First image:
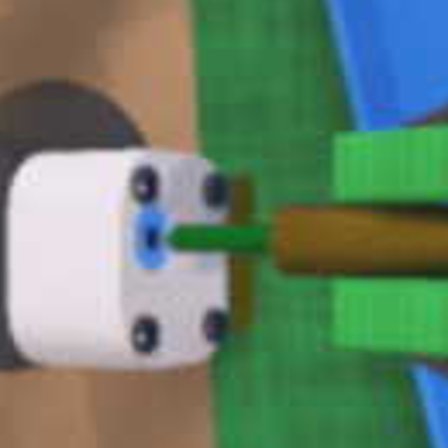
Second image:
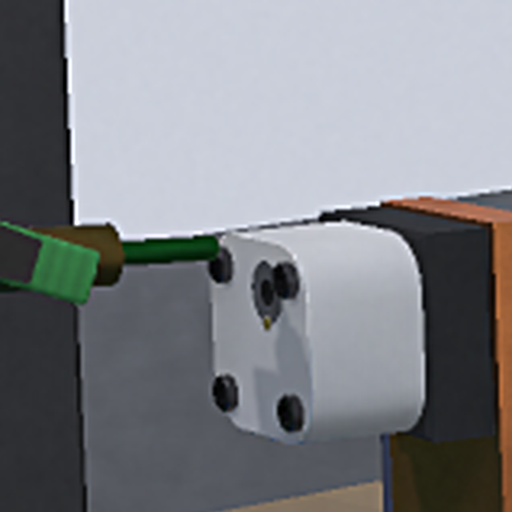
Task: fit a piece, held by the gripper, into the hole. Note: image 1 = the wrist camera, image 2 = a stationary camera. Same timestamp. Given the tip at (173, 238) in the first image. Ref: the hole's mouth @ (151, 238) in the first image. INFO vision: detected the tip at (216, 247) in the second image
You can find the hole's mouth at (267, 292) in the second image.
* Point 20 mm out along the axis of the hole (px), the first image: (272, 238)
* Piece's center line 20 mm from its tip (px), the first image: (300, 240)
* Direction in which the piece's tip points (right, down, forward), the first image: [-0.89, -0.01, 0.46]
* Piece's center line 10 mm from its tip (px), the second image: (157, 251)
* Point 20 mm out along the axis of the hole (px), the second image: (151, 305)
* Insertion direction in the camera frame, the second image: [0.95, -0.08, 0.32]
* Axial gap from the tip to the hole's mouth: 8.5 mm
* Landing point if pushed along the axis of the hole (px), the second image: (264, 242)
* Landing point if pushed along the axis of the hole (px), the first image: (121, 238)

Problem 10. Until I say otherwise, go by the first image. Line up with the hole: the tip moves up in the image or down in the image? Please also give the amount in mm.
0.0 mm

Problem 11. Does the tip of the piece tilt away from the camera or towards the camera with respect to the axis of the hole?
Away

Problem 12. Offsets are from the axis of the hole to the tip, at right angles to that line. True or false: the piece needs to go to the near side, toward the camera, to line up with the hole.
False

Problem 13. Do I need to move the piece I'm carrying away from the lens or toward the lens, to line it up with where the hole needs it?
I need to move it away from the lens.
